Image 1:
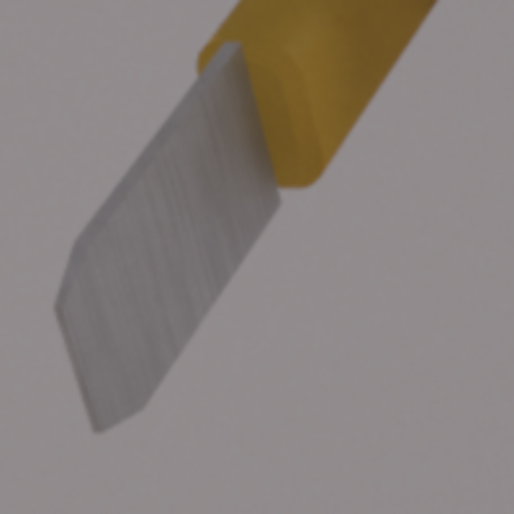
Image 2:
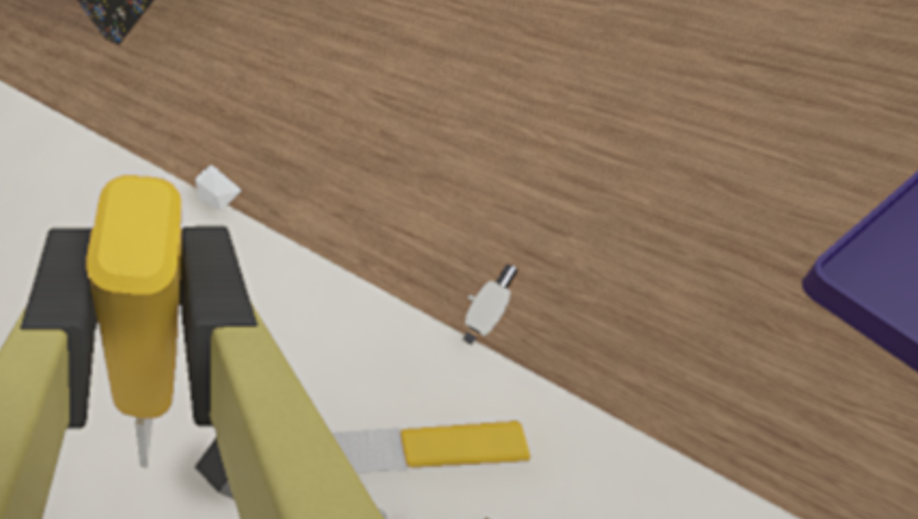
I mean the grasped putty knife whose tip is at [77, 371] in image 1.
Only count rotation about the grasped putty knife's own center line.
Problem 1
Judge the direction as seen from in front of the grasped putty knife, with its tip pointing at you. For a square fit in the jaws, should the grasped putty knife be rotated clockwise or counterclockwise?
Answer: Clockwise
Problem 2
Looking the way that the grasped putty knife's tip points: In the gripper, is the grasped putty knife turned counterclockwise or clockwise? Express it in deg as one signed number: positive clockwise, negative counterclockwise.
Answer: 7.5
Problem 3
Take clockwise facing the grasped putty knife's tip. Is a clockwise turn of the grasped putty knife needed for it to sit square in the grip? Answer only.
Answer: Yes
